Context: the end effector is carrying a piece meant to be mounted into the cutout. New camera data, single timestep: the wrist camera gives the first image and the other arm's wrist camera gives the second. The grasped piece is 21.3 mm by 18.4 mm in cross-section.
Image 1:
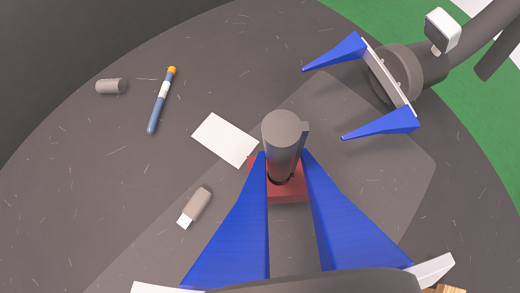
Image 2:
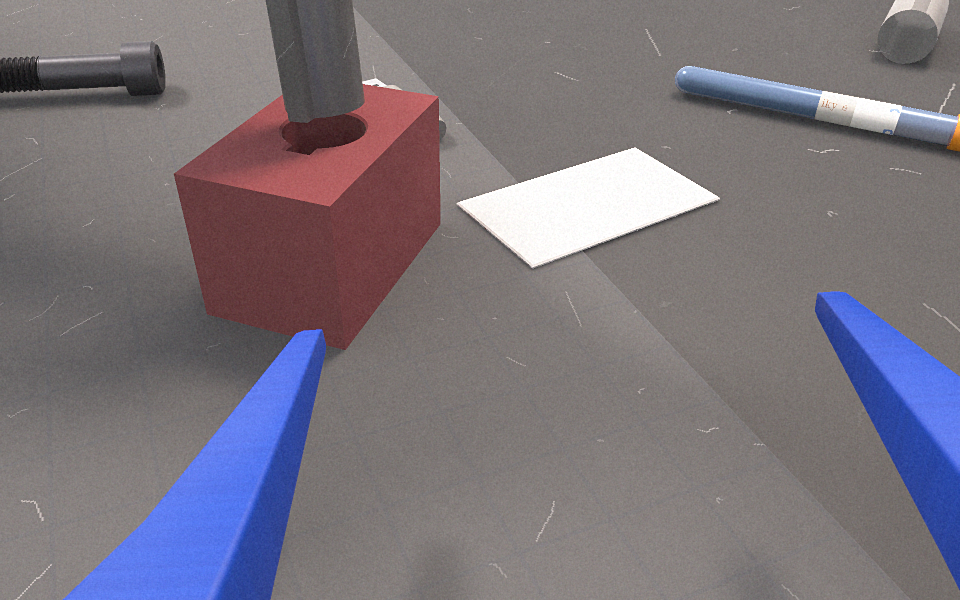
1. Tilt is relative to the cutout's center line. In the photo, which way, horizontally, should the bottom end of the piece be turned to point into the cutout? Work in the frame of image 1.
Left
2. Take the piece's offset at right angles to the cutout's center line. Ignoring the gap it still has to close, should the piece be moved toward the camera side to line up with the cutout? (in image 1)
Yes
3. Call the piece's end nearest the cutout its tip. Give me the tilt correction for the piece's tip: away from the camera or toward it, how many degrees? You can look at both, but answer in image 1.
Toward the camera, 6°
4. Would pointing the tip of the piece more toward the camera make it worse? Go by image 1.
No
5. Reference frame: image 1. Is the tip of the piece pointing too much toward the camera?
No
